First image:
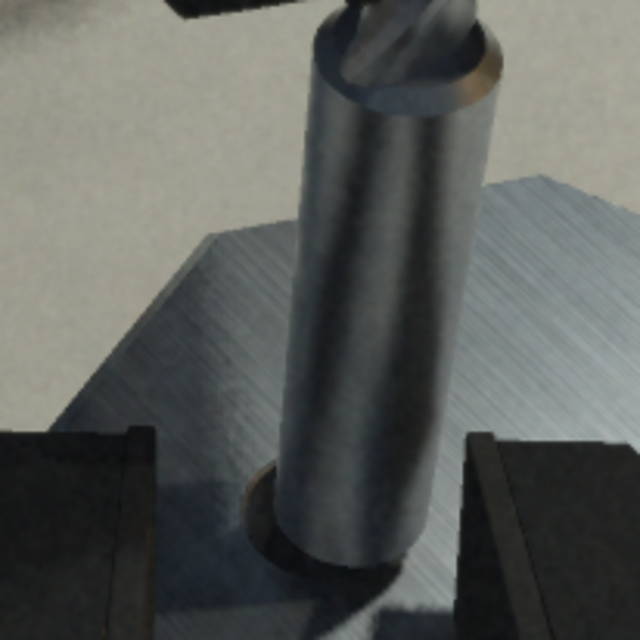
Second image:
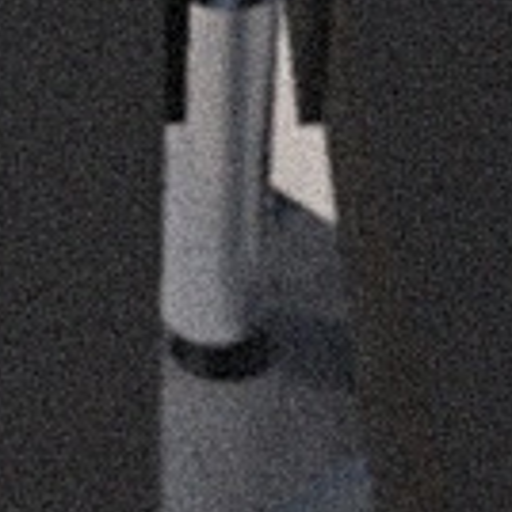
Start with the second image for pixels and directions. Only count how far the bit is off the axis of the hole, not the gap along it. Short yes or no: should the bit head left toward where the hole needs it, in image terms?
No

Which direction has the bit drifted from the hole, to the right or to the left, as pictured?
It has drifted to the left.

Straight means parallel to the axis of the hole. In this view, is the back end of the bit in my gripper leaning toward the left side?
Yes

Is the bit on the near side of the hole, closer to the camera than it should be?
No

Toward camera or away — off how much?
2.1 mm away from the camera.

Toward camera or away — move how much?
2.1 mm toward the camera.

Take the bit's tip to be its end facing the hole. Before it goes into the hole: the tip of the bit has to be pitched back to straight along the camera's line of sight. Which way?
Toward the lens

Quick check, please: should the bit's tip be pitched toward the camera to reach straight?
Yes

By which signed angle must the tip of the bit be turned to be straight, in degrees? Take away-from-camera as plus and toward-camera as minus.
-3°
